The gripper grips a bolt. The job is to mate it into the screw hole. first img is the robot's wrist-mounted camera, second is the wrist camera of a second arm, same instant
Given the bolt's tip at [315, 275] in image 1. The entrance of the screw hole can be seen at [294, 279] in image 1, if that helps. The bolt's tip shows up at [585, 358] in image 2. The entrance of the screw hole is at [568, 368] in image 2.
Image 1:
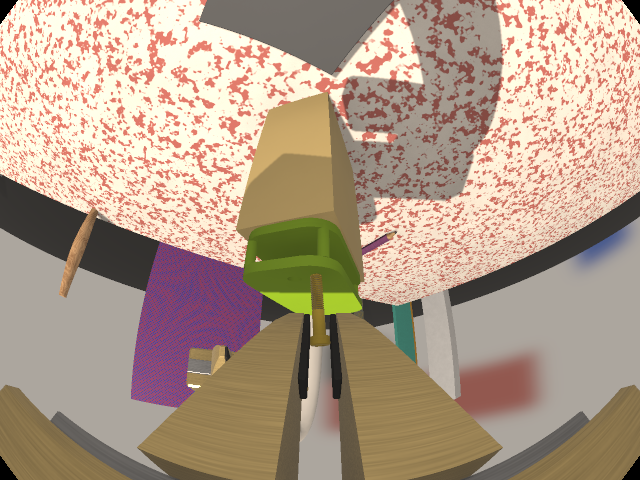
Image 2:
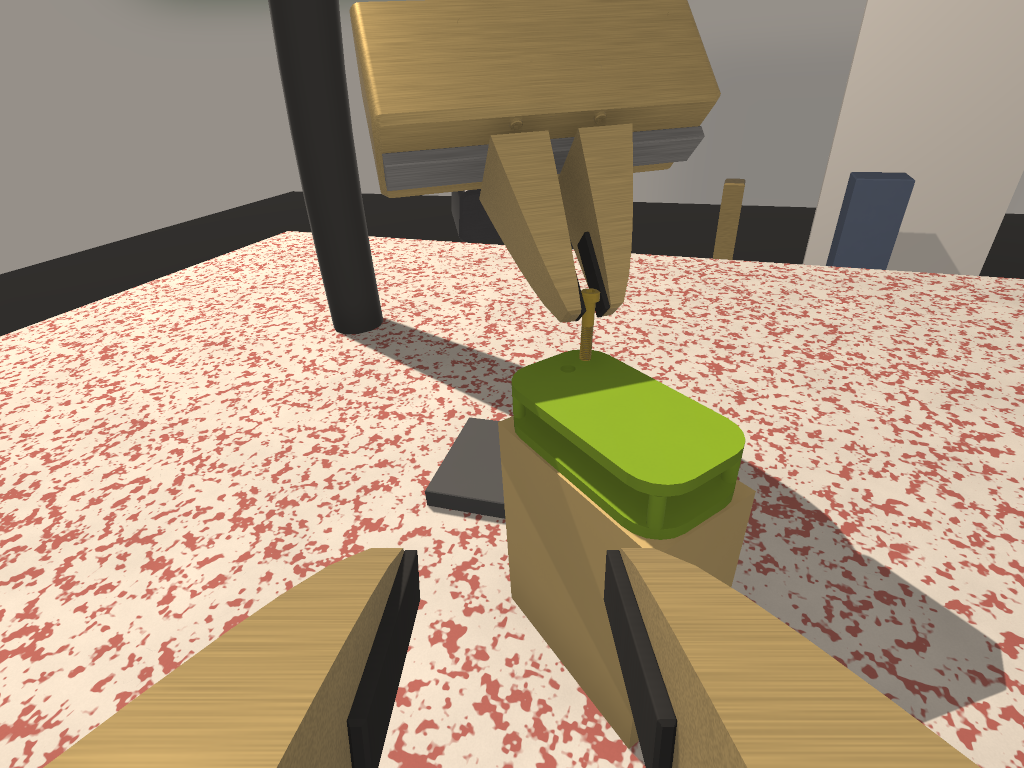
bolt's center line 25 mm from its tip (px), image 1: [319, 336]
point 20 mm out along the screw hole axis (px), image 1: [292, 324]
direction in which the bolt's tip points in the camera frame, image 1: [-0.06, -0.84, 0.53]
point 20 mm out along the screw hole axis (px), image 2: [568, 322]
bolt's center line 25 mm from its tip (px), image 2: [589, 300]
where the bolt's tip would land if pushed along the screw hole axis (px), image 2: [585, 359]
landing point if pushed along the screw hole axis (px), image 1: [315, 275]
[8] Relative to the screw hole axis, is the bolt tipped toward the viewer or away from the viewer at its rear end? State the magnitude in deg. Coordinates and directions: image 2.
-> away, 3 degrees
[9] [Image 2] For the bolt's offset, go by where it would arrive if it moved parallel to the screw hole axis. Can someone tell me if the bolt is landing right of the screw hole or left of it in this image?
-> It's landing right of it.
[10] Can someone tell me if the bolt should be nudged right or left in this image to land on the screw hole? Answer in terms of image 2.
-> It should be nudged left.
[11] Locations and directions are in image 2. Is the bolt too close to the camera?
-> No.
